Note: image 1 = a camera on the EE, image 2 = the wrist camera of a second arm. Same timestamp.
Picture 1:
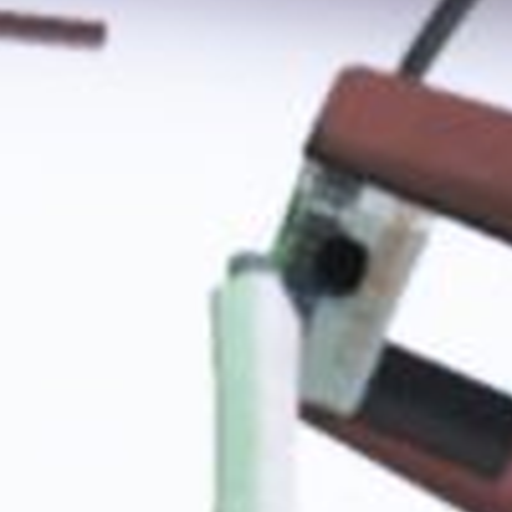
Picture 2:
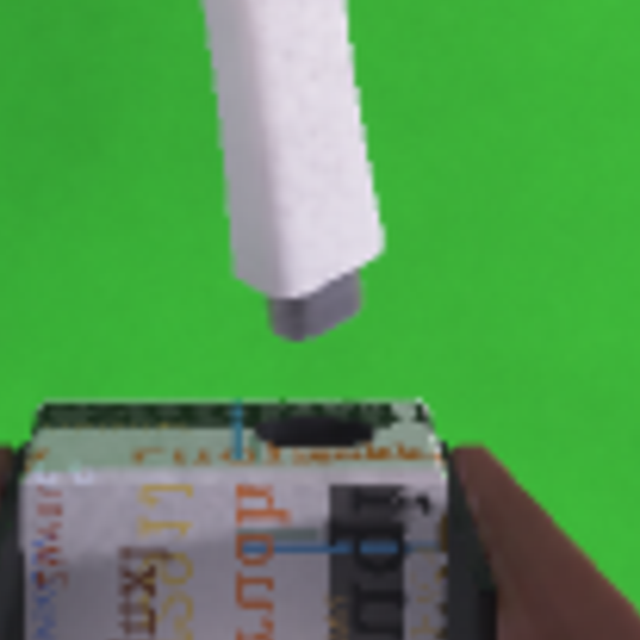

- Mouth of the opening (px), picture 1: (340, 267)
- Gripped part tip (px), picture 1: (253, 271)
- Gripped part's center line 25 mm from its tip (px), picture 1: (255, 465)
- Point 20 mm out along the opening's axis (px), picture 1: (311, 388)
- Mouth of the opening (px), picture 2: (314, 432)
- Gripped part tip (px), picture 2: (316, 315)
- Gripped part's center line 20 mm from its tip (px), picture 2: (284, 79)
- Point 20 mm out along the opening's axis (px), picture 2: (318, 166)
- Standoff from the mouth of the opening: 6.0 mm
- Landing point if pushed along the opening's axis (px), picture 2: (315, 389)
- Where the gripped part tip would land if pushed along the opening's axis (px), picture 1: (263, 237)
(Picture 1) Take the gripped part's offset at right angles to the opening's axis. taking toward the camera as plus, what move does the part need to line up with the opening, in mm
-1.3 mm
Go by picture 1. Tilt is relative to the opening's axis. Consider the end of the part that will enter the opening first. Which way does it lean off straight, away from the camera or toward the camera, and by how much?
Toward the camera, 9°
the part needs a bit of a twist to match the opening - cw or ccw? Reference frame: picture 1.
cw
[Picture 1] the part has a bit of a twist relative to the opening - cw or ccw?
ccw
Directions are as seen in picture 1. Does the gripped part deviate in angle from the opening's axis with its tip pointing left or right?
Left
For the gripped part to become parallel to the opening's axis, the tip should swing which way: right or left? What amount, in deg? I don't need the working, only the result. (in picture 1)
Right, 13°
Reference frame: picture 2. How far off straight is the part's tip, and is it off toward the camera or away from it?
14°, away from the camera
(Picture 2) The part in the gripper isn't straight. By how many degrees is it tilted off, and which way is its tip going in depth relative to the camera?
14°, tip away from the camera
